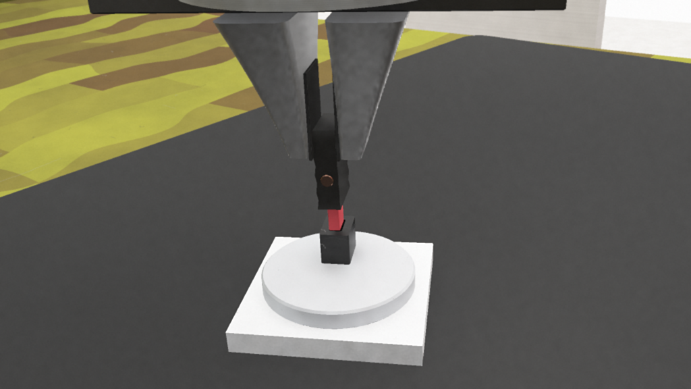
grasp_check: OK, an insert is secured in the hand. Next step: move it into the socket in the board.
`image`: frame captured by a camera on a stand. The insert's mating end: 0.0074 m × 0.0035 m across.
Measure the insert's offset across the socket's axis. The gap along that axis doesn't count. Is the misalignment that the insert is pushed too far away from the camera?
No
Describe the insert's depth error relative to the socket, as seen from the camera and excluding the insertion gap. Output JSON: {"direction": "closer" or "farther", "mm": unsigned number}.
{"direction": "closer", "mm": 4}
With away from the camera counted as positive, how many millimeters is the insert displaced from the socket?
-4 mm
